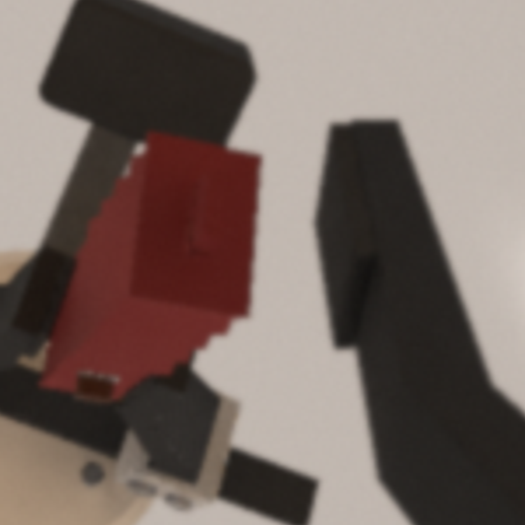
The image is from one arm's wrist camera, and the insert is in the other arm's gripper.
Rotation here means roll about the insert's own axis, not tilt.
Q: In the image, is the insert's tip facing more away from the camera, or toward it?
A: toward
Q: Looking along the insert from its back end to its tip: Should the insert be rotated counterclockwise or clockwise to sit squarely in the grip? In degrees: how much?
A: 11° counterclockwise
